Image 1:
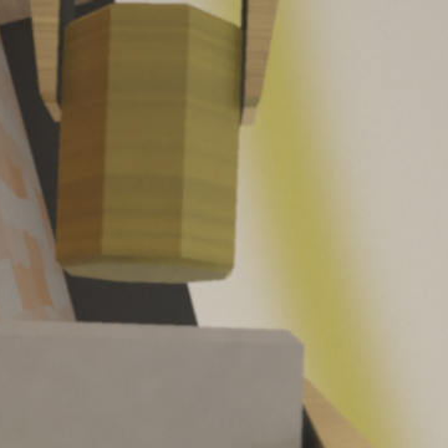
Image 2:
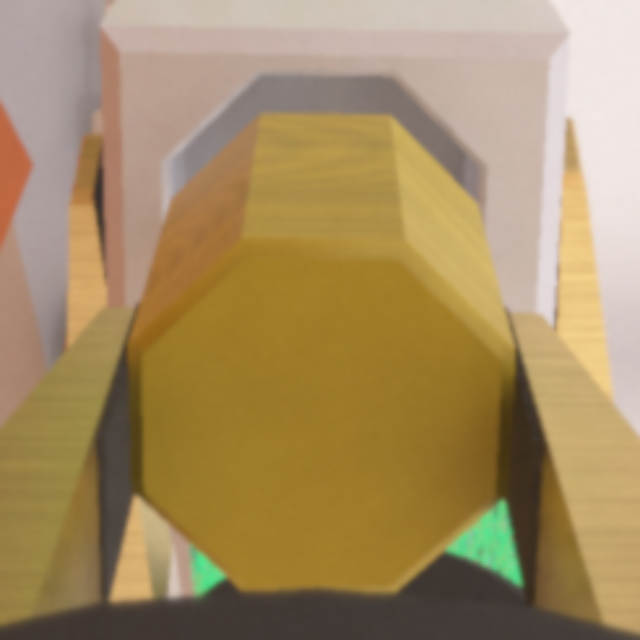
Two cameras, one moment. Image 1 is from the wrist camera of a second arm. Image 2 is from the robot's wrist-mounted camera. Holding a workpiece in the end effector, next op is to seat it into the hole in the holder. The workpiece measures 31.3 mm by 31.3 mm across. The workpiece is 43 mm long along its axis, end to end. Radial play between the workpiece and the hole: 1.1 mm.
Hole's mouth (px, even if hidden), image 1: (144, 330)
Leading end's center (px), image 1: (146, 273)
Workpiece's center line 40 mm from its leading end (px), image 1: (154, 55)
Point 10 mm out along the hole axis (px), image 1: (146, 275)
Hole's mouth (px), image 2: (323, 227)
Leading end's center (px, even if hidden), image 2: (323, 257)
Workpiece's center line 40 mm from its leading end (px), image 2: (321, 410)
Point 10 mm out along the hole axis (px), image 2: (323, 256)
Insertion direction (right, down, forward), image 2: [-0.01, -0.32, 0.95]
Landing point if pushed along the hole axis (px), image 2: (323, 227)
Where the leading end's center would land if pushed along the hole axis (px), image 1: (144, 330)
